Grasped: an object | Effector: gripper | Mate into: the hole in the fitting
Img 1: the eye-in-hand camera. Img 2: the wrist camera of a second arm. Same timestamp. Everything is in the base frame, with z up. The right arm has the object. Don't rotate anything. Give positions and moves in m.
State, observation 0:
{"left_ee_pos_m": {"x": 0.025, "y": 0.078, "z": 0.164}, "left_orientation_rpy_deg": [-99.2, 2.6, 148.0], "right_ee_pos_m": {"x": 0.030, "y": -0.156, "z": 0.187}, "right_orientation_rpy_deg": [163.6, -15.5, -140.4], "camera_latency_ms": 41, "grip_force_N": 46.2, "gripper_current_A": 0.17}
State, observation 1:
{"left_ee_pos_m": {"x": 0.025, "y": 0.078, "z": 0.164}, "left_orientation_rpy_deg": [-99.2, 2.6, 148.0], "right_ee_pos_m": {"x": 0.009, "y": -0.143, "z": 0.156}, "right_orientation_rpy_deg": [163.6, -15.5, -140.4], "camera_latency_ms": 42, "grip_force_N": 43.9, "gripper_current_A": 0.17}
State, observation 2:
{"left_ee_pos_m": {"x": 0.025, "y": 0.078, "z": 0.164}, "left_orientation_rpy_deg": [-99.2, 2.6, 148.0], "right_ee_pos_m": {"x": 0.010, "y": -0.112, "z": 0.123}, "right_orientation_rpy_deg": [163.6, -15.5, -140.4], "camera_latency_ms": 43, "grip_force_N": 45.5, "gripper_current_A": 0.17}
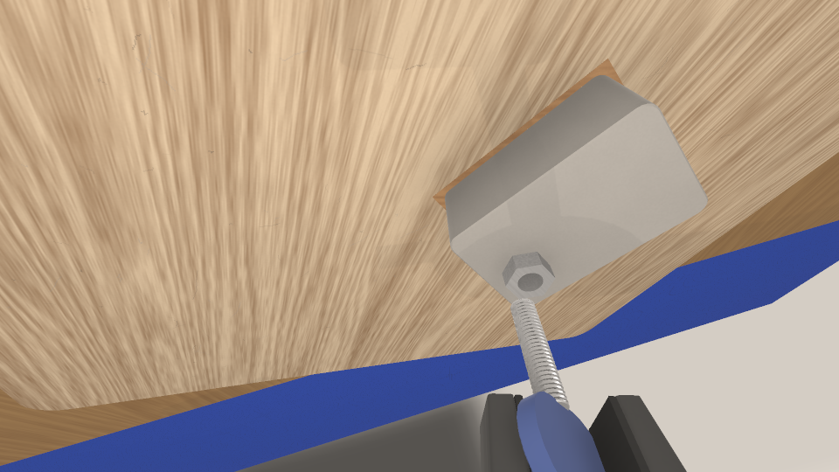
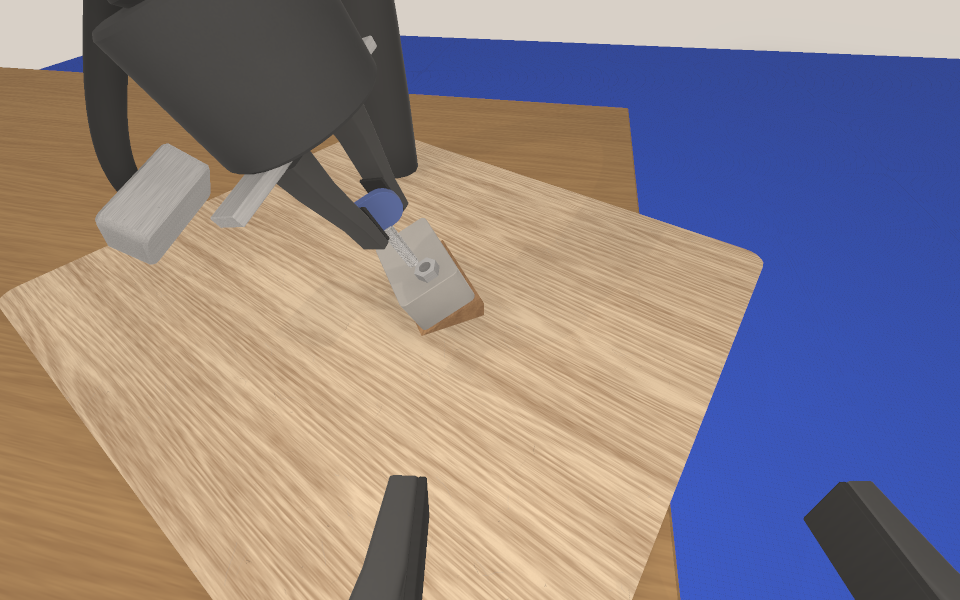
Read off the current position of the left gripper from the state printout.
{"x": 0.025, "y": 0.078, "z": 0.164}
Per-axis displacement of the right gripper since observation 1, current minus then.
{"x": 0.001, "y": 0.031, "z": -0.033}
